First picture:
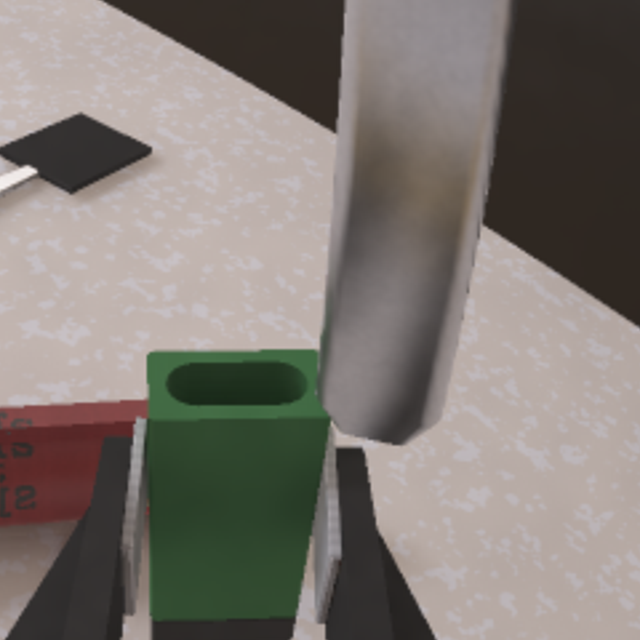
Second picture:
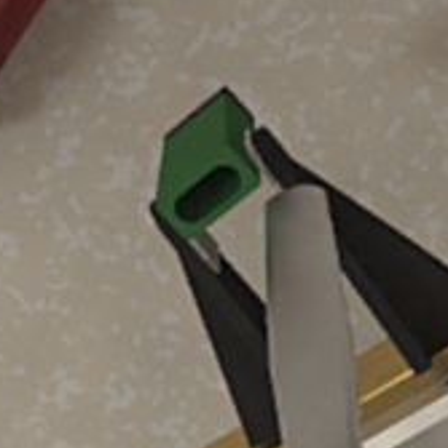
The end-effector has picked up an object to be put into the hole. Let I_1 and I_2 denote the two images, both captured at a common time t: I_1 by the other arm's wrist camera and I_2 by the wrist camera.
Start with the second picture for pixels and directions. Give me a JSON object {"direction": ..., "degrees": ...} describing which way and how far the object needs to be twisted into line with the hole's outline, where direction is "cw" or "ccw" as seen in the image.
{"direction": "ccw", "degrees": 21}

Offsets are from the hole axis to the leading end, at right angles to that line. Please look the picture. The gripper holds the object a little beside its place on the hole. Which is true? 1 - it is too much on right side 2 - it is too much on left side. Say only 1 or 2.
1

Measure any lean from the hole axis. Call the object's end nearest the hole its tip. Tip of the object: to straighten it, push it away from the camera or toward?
Away

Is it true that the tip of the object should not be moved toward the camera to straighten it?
Yes
